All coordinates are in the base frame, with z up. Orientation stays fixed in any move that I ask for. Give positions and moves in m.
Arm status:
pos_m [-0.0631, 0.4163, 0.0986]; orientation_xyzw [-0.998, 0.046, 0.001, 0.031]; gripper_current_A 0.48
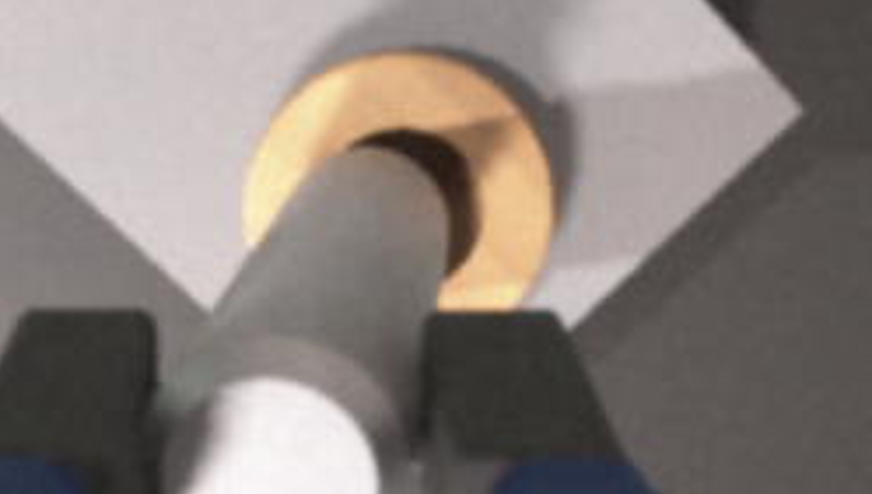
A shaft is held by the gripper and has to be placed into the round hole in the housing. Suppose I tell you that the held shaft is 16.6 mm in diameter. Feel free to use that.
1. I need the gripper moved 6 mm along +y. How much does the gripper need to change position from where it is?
[0.0000, 0.0060, 0.0000]
